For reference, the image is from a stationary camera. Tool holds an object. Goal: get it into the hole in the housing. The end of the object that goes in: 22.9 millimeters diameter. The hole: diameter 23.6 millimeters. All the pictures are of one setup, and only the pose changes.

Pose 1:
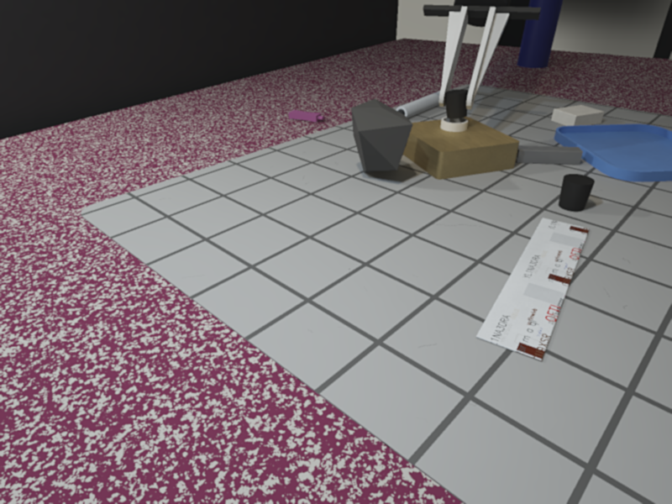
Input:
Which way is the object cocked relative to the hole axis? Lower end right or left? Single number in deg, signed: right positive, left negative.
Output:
9

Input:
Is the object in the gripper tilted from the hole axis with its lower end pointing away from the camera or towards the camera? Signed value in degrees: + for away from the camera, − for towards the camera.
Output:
-1

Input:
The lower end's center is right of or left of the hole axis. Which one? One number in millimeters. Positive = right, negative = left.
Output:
1.8
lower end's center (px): (456, 116)
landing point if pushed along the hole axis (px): (456, 120)

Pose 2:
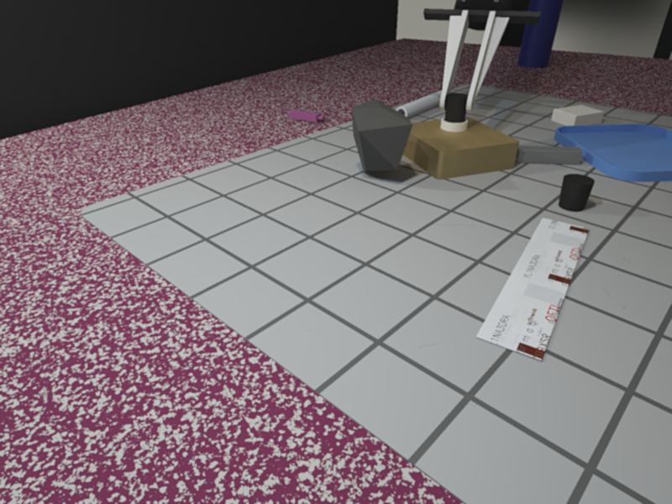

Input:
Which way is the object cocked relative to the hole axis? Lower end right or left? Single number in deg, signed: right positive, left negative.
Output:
0

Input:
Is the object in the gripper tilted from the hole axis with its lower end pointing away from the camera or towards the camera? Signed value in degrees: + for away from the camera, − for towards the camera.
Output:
0

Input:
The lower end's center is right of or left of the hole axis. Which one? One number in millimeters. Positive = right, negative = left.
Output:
0.0
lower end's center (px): (454, 119)
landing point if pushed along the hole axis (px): (454, 120)

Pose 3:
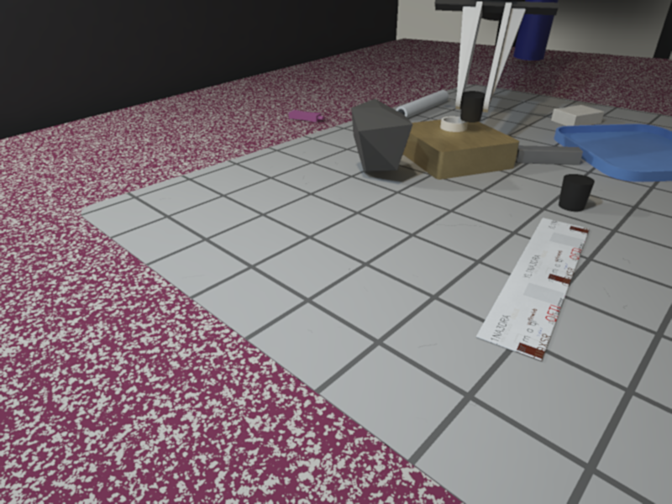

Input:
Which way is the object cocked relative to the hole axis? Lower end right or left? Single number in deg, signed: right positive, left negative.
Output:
0

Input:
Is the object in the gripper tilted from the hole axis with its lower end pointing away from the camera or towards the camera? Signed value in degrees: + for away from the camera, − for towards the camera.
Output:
5

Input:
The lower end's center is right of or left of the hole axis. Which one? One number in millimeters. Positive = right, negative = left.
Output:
16.1
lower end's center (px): (470, 119)
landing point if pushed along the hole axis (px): (469, 123)

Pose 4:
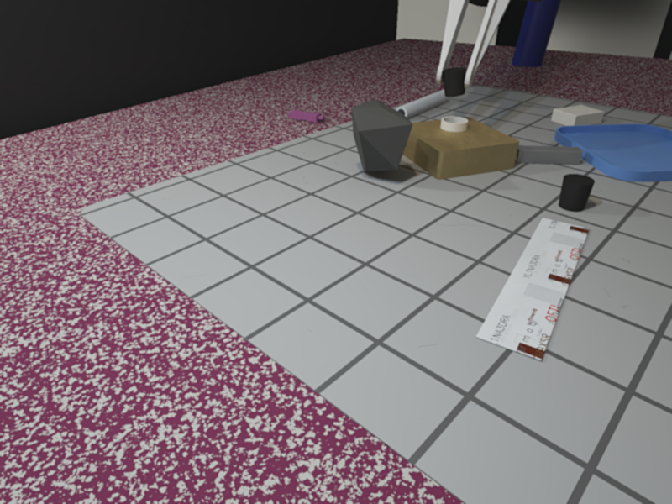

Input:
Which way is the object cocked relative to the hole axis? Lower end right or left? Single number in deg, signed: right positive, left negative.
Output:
10

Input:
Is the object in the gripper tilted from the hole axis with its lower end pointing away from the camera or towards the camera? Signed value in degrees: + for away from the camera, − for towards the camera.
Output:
-1

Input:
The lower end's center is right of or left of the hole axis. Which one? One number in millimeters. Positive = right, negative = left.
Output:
-3.1
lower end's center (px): (454, 94)
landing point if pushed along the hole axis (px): (452, 118)

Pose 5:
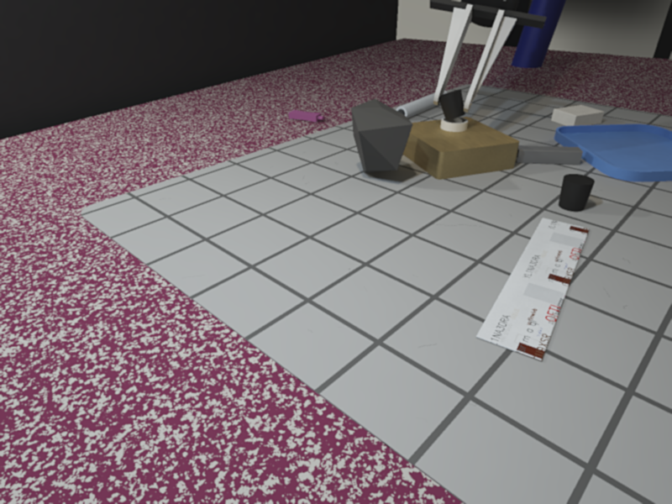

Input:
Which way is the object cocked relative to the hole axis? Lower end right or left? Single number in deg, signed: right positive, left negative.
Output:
21

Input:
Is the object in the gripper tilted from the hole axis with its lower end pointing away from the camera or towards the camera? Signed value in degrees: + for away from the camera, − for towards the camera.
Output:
-8

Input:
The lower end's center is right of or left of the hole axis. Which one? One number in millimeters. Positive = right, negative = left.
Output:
0.3
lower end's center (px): (455, 117)
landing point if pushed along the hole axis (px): (454, 121)

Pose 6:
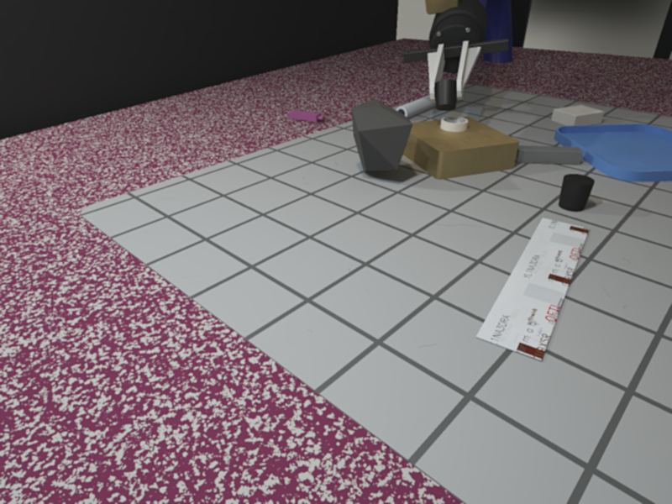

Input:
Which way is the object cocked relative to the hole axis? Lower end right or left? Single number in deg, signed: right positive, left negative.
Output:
6

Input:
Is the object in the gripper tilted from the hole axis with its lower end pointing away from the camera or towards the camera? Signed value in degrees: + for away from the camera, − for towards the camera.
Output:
-33

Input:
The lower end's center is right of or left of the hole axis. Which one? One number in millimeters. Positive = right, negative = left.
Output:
-10.9
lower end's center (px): (445, 107)
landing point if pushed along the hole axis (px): (444, 120)
